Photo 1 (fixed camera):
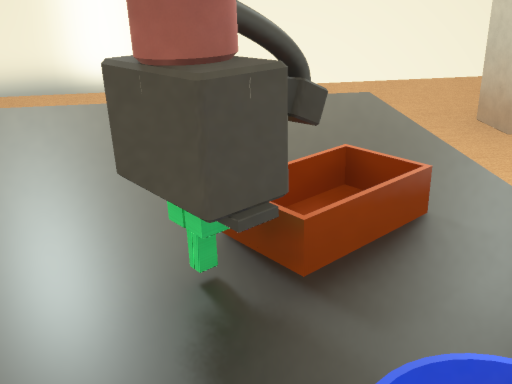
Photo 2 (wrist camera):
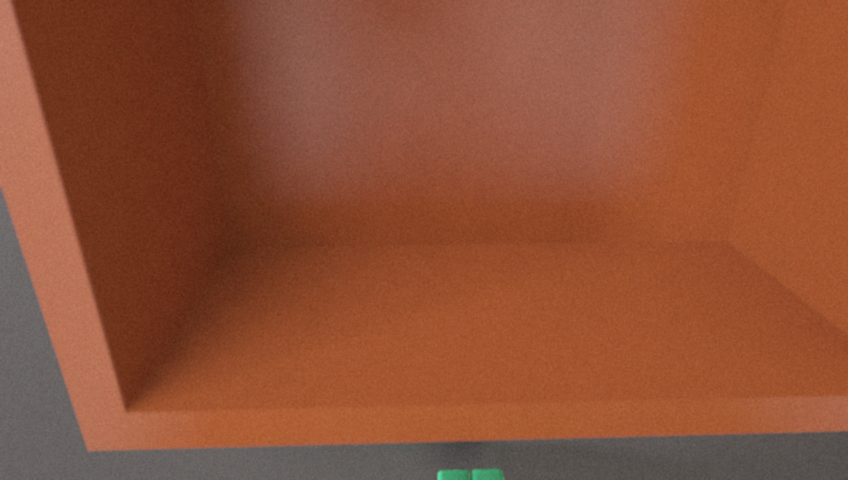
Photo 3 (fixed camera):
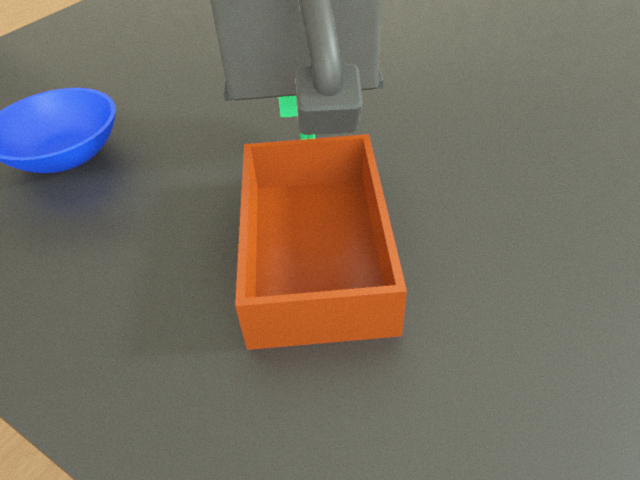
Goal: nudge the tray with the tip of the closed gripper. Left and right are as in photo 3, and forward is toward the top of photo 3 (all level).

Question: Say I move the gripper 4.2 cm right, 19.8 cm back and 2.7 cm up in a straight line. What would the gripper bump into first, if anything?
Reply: The tray
